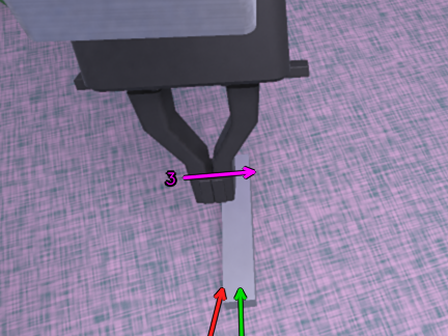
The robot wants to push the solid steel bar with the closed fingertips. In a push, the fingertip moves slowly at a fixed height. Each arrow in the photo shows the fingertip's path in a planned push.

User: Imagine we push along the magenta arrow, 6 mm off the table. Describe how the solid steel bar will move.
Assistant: It slides, and turns clockwise by about 25° (seen from above).
